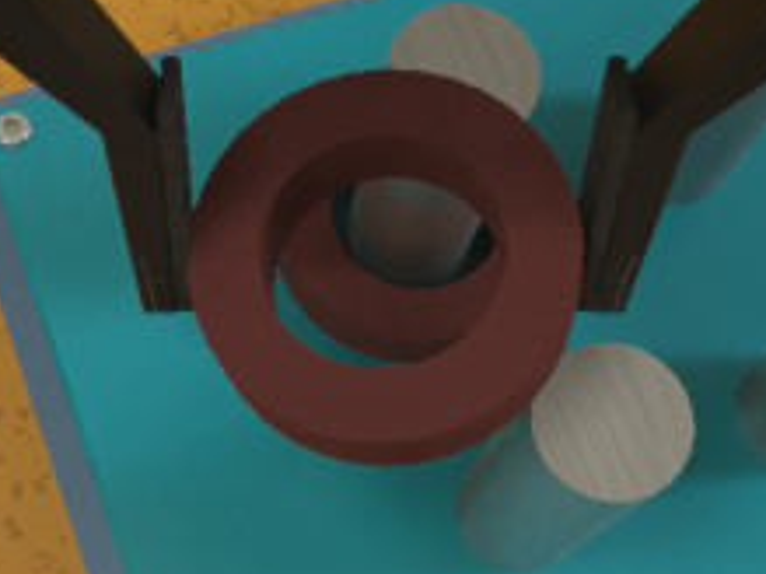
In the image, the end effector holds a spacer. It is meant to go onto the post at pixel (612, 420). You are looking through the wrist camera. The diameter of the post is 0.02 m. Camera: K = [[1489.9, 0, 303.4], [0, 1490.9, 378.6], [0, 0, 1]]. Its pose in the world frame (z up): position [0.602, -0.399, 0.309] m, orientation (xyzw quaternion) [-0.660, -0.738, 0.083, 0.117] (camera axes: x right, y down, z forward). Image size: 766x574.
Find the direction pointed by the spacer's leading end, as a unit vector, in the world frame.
[-0.03, 0.18, -0.98]
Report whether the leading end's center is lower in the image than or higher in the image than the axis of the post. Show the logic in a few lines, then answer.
Leading end at [388, 285], post at [612, 420]
Gap along the axis ≈ 5.0 mm
Pushed straight on, it lands at [384, 299]
Its miss has a component of 117.4 px toward the top of the picture
Scale that way ≈ 7.88 px/mm
Offset = 117.4 / 7.88 = 14.9 mm
Final answer: higher
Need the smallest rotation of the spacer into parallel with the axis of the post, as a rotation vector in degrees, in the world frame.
[-10, -2, 0]
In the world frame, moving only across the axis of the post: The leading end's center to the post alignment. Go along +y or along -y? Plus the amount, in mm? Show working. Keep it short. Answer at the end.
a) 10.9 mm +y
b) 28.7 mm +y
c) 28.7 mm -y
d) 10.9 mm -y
Move right ≈ 27.5 mm, along [-0.10, 0.99, 0.00]
Move toward the bottom of the picture ≈ 14.9 mm, along [0.99, 0.10, 0.00]
y: 27.5 × 0.99 + 14.9 × 0.1 = 28.7 mm
Final answer: b
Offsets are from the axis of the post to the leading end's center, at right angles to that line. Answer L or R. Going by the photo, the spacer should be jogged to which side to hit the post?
R
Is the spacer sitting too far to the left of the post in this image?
Yes
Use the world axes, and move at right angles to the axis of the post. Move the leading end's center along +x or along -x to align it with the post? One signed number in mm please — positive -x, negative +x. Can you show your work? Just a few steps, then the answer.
Move right ≈ 27.5 mm, along [-0.10, 0.99, 0.00]
Move toward the bottom of the picture ≈ 14.9 mm, along [0.99, 0.10, 0.00]
x: 27.5 × -0.1 + 14.9 × 0.99 = 12.0 mm
Final answer: -12.0
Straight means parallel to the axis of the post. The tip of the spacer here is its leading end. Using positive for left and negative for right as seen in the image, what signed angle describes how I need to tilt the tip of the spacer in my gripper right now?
11°
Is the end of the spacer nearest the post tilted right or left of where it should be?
right
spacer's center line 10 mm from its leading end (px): [383, 256]
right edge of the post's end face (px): [693, 422]
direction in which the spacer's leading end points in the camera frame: [0.12, 0.27, 0.96]
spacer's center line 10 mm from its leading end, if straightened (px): [399, 255]
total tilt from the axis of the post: 11°
